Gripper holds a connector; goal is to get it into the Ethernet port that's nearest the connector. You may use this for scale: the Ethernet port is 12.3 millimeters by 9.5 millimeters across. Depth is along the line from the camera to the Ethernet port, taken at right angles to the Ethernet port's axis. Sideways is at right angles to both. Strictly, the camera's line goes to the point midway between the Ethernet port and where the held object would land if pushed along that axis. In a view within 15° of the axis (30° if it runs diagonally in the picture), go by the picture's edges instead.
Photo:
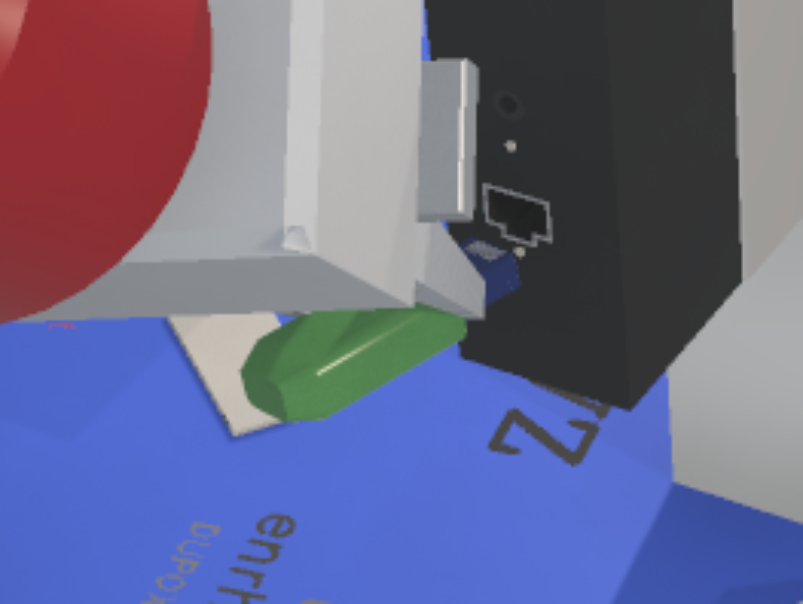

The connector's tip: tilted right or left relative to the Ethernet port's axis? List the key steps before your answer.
Tip at (497, 260)
50 mm back along its center line: (277, 387)
If it were straight, that would be at (346, 421)
The difference has a component of 74.0 px left
At about 5.89 px/mm, that's 74.0 / 5.89 = 12.6 mm
Its tail end leans asin(12.6 / 50) = 15° that way, so its tip points right
=> Right
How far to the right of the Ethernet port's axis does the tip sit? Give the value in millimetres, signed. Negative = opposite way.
+3.4
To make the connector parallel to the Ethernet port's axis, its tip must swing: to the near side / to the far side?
Far side
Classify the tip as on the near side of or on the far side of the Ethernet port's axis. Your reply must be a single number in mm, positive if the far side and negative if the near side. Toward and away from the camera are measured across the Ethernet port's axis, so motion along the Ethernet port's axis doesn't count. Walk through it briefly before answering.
Tip at (497, 260), Ethernet port at (517, 212)
Gap along the axis ≈ 9.1 mm
Pushed straight in, it lands at (523, 233)
Its miss has a component of 10.5 px to the far side
Scale that way ≈ 3.76 px/mm
Offset = 10.5 / 3.76 = 2.8 mm
=> +2.8
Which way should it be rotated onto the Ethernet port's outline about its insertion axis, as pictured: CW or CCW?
CW
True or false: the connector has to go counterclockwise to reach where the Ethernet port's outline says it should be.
False.
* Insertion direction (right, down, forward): [0.48, -0.60, 0.64]
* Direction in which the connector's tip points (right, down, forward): [0.73, -0.48, 0.49]
